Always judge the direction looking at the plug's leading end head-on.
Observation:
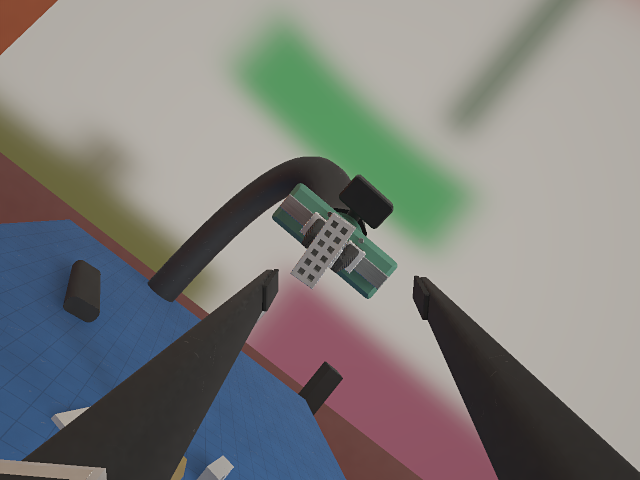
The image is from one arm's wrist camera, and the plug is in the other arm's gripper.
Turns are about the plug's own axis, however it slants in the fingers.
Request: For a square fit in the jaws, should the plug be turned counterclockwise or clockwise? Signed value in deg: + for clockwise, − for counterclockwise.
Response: 5

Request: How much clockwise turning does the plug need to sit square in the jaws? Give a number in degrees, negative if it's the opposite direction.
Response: 5
